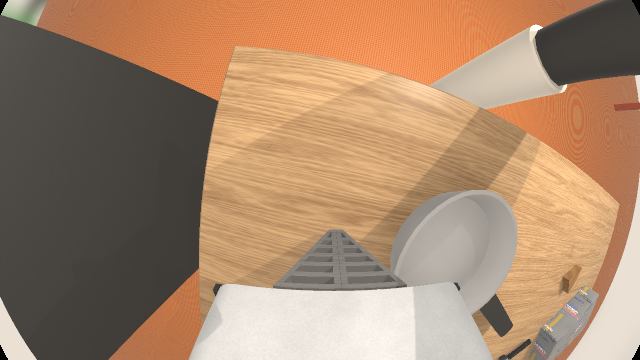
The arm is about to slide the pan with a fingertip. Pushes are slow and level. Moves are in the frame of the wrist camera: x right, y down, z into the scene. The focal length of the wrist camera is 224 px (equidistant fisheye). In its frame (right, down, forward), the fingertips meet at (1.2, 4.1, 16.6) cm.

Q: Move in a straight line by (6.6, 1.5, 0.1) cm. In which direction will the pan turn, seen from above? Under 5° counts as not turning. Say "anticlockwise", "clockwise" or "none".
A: none

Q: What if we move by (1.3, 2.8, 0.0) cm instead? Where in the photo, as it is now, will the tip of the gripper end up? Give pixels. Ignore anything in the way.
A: (351, 267)

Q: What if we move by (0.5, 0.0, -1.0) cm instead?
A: (343, 238)

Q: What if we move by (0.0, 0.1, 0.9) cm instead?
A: (334, 233)
